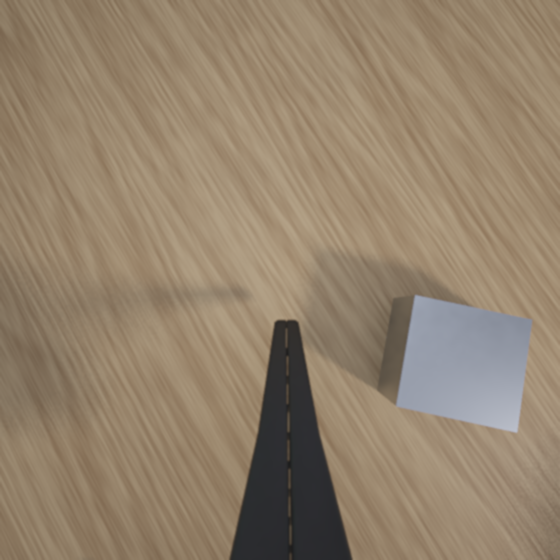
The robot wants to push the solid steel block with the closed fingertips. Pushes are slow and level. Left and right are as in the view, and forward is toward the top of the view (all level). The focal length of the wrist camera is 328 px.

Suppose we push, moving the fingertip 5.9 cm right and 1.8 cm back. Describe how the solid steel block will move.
It slides, and turns counterclockwise by about 30° (seen from above).

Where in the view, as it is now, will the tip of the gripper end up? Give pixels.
(431, 367)
